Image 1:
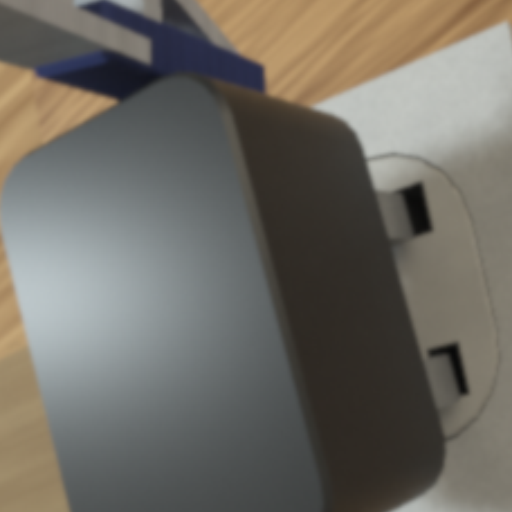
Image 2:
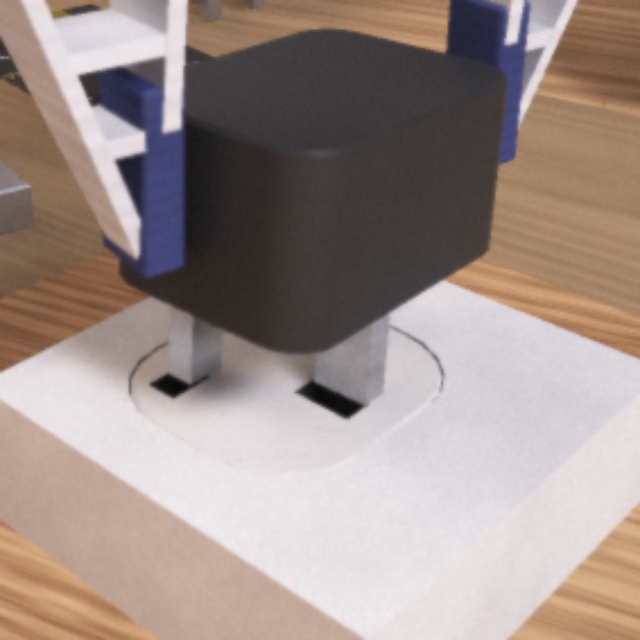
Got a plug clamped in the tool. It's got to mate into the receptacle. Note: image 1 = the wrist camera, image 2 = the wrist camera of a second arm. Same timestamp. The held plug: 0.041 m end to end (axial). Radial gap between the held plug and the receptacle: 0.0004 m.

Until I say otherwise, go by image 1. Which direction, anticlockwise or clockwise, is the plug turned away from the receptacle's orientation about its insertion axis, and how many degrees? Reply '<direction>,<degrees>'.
anticlockwise,2
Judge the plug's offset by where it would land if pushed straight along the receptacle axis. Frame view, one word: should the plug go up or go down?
up
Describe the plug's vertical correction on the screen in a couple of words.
Move it up
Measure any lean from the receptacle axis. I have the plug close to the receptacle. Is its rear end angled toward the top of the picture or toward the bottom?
Bottom
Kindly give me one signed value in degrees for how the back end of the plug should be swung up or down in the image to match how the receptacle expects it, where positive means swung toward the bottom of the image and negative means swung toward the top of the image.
-3°
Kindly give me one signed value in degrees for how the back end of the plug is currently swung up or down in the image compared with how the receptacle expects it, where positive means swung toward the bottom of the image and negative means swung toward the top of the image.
+3°
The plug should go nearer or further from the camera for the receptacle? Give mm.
Nearer, 1.0 mm.
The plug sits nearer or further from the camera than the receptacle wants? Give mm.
Further, 1.0 mm.
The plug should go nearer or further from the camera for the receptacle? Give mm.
Nearer, 1.0 mm.
